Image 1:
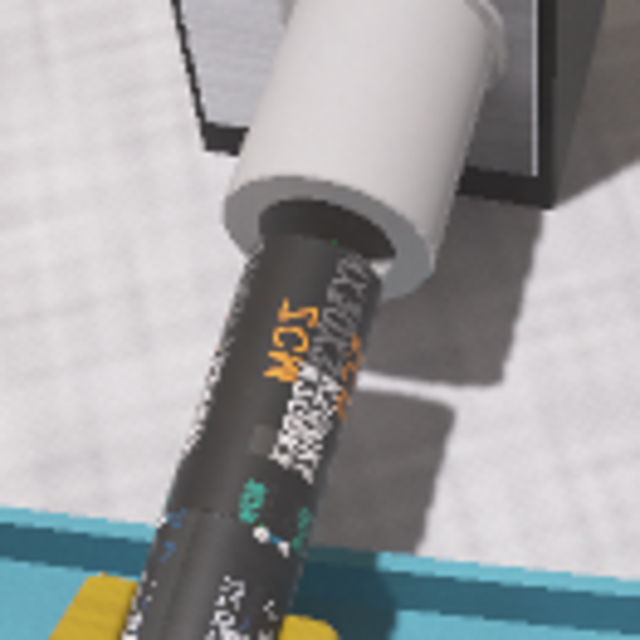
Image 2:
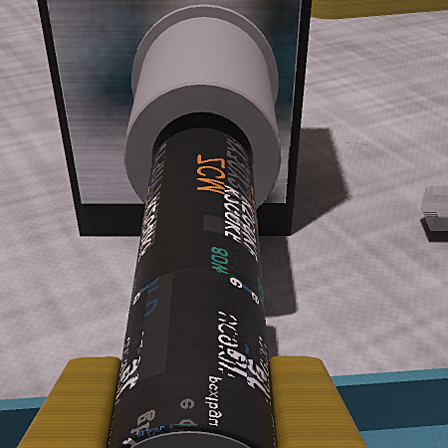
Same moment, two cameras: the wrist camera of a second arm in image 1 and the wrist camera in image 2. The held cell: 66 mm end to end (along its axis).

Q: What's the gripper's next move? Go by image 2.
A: It's lined up and straight, so guide it straight in.
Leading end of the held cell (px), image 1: (316, 273)
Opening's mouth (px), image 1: (326, 241)
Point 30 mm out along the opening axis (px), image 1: (263, 438)
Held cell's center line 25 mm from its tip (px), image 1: (263, 439)
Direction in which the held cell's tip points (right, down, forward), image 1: [0.21, -0.83, 0.51]
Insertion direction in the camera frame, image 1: [0.21, -0.83, 0.52]
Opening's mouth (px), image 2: (202, 162)
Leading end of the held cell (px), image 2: (202, 176)
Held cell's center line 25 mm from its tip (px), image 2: (199, 258)
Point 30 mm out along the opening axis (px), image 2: (199, 256)
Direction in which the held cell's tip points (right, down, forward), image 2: [0.00, -0.69, 0.72]
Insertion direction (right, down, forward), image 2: [0.00, -0.69, 0.72]
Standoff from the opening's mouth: 5.0 mm
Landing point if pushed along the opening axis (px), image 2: (202, 162)
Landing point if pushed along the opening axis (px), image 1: (326, 241)
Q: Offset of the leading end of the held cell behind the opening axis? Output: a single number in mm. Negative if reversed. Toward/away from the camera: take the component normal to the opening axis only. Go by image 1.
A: +0.2
